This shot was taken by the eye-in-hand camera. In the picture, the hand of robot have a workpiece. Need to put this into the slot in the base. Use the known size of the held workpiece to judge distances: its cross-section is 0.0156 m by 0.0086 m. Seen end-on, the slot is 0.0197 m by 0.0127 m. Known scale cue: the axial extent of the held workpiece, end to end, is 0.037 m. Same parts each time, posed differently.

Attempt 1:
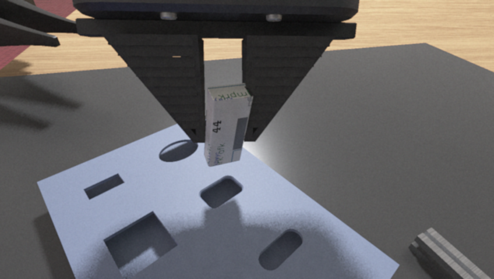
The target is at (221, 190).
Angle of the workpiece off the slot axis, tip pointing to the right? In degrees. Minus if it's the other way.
-5.8

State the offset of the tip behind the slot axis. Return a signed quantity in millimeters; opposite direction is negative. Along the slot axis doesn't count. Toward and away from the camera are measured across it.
5.7
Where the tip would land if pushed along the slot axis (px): (222, 182)

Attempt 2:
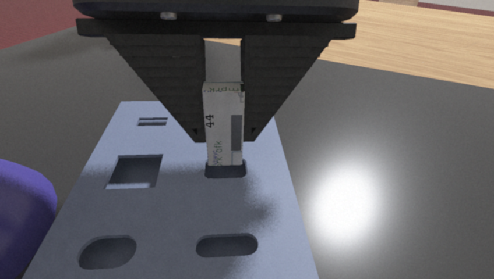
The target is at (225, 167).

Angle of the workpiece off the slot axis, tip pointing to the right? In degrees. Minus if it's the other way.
0.0

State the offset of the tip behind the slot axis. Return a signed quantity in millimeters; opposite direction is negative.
0.0
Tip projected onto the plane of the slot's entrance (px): (225, 167)

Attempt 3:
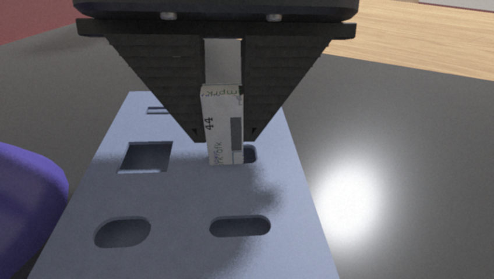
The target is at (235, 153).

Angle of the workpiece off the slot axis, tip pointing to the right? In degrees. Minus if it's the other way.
1.8

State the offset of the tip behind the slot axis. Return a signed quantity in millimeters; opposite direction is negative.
-3.9
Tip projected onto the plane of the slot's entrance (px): (226, 159)

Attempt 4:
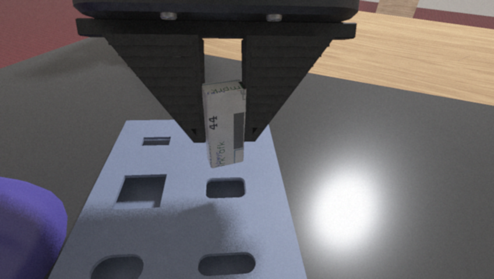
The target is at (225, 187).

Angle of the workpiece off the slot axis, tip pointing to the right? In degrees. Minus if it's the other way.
0.0

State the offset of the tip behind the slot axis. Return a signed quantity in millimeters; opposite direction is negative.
0.0
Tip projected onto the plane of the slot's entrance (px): (225, 187)

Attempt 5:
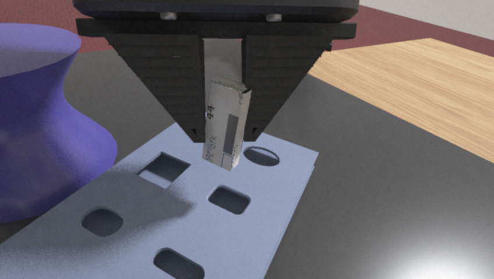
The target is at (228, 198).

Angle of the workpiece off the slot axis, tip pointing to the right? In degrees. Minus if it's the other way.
-5.2

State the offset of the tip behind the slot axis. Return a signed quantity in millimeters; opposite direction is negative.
3.3
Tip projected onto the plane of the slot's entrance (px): (219, 193)

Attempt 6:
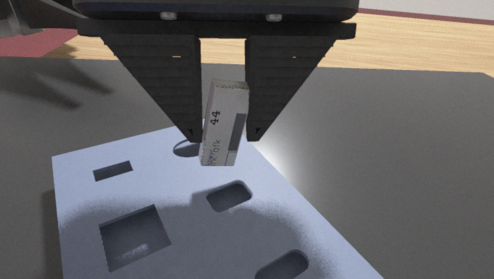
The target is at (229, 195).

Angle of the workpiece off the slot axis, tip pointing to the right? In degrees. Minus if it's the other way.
-8.8

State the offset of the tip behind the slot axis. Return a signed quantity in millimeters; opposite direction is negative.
10.2
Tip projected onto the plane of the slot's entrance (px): (215, 178)

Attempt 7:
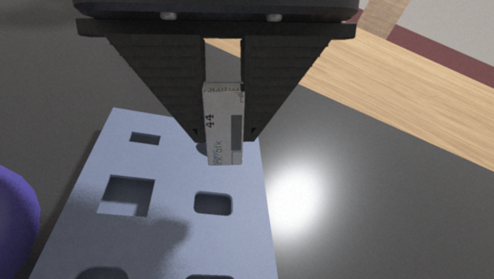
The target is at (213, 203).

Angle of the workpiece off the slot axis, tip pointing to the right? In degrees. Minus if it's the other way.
14.1

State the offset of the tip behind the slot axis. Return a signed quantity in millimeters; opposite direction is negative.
5.6
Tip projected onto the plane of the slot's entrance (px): (213, 194)

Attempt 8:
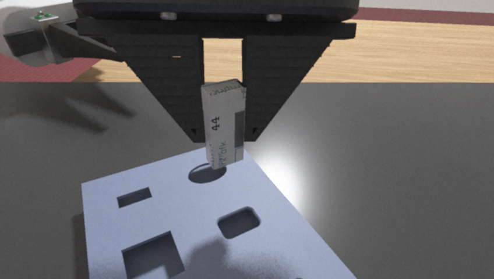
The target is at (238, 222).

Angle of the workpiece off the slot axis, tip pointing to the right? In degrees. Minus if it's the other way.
-0.1

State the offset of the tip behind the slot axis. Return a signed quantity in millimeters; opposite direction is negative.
13.3
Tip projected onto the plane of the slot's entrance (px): (226, 201)
